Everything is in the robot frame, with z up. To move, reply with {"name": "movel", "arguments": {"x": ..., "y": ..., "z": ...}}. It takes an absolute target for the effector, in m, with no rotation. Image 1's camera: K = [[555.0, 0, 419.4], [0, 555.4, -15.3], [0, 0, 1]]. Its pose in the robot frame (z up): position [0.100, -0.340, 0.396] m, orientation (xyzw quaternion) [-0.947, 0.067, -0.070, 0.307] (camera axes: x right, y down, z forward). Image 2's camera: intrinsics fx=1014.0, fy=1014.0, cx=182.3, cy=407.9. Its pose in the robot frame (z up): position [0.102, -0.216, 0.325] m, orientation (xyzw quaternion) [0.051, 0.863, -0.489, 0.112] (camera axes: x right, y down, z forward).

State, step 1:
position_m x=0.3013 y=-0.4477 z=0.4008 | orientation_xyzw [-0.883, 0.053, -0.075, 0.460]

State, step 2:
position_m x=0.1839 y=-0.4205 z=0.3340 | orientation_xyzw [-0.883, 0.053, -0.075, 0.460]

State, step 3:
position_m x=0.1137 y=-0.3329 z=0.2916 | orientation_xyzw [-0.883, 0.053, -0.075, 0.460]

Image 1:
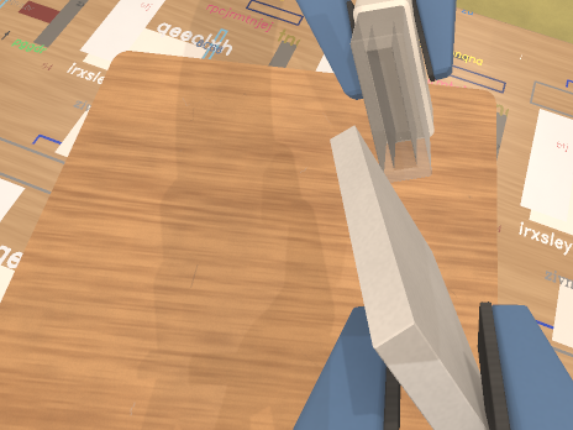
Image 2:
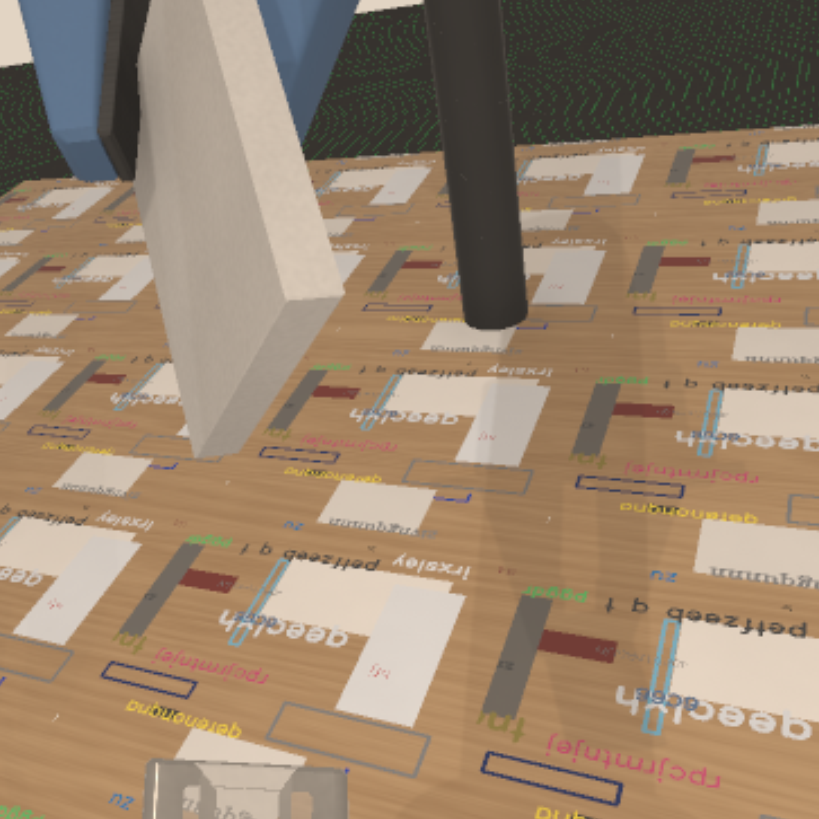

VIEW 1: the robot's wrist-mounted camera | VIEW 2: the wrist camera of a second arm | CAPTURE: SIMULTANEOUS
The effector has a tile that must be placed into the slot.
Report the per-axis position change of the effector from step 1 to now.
x=-0.1876 y=0.1148 z=-0.1092

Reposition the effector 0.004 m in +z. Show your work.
Now at x=0.1137 y=-0.3329 z=0.2916
Move by x=0.0000 y=0.0000 z=0.0040
x: 0.1137 + 0.0000 = 0.1137
y: -0.3329 + 0.0000 = -0.3329
z: 0.2916 + 0.0040 = 0.2956
Final answer: {"name": "movel", "arguments": {"x": 0.1137, "y": -0.3329, "z": 0.2956}}
